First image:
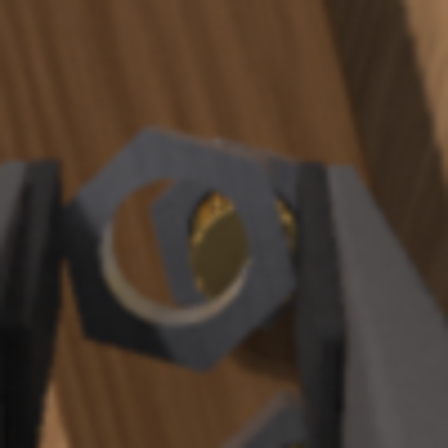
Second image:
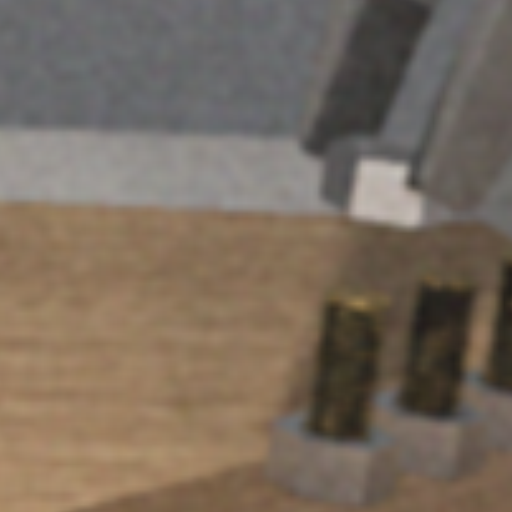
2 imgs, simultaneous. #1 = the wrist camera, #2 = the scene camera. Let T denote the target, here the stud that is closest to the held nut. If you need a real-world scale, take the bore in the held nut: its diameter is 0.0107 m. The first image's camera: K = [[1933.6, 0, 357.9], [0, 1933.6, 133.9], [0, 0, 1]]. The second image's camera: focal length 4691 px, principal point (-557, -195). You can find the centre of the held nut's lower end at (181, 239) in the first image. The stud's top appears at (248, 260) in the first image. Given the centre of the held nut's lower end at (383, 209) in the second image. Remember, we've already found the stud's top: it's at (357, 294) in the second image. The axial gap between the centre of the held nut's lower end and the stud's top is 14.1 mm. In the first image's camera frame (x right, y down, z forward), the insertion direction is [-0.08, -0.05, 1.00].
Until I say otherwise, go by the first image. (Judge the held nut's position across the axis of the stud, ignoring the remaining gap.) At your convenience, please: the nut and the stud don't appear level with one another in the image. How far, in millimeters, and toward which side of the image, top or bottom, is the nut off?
Toward the top, 3.2 mm
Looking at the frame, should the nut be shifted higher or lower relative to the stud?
Lower
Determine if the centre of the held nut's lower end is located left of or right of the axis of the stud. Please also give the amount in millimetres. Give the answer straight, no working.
Left, 5.5 mm
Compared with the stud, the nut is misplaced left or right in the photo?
Left
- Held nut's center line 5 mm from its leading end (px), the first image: (177, 246)
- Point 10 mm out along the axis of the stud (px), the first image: (251, 274)
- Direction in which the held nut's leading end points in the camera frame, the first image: [-0.04, -0.05, 1.00]
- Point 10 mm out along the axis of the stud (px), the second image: (367, 227)
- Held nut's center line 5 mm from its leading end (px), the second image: (389, 176)
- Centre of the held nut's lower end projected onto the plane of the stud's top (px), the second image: (369, 306)
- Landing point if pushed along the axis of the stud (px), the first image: (183, 222)
